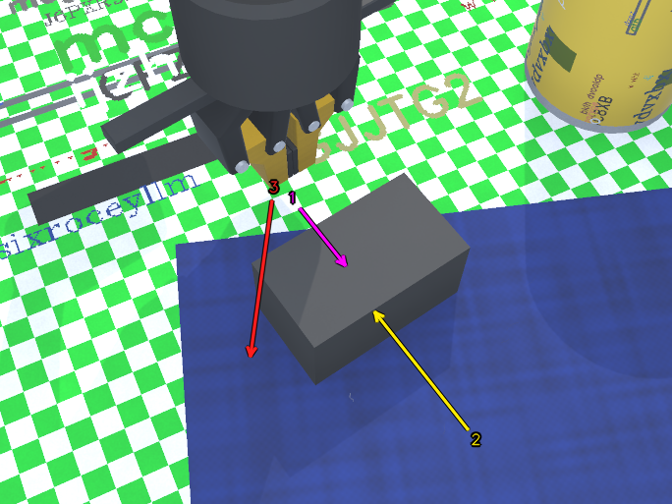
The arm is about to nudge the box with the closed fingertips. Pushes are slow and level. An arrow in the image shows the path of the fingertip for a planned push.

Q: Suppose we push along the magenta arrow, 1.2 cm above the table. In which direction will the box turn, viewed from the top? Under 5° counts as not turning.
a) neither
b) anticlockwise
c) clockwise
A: a
